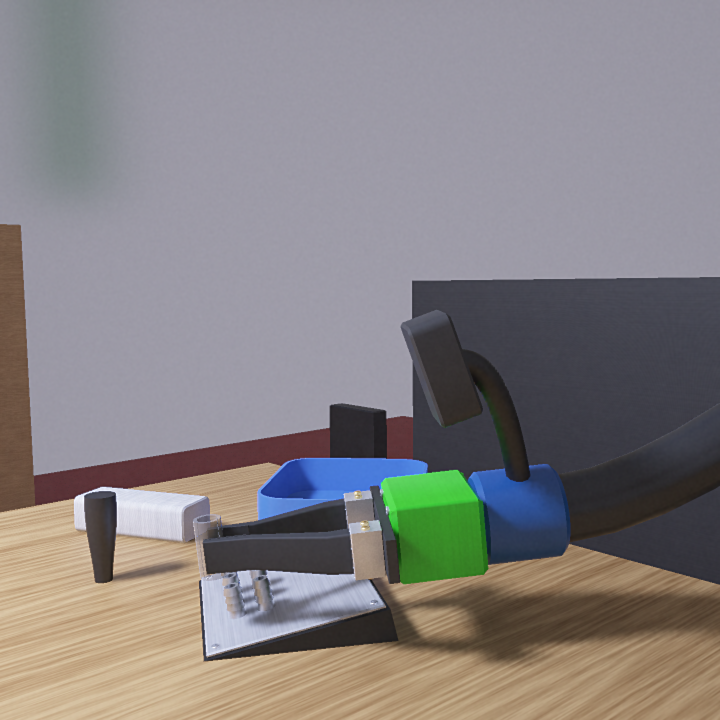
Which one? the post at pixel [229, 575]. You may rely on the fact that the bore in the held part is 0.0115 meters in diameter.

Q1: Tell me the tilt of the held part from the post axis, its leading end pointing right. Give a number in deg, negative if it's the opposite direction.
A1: -5.0

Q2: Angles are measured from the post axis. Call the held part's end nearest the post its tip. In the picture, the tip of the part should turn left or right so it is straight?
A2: right

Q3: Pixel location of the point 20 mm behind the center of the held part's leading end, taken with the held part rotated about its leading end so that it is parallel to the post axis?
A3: [206, 542]

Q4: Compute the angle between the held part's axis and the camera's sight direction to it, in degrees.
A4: 69.2

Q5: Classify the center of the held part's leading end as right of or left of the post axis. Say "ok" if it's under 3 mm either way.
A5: left

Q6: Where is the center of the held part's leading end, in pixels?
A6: [214, 575]

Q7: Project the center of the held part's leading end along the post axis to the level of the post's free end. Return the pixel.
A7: [219, 599]

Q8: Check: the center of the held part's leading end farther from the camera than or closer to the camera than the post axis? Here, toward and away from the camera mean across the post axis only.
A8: closer

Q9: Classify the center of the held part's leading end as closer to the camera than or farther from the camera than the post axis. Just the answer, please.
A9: closer

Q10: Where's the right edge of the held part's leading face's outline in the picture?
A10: [227, 573]

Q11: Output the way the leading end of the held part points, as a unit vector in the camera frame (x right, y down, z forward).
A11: [0.10, 0.99, 0.13]

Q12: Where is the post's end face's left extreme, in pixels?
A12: [222, 577]

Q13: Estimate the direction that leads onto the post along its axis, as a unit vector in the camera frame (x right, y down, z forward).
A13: [0.19, 0.97, 0.13]

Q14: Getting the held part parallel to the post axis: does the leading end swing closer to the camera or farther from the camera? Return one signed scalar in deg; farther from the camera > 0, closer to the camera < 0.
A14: -1.3

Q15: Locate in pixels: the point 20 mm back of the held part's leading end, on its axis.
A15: [209, 542]
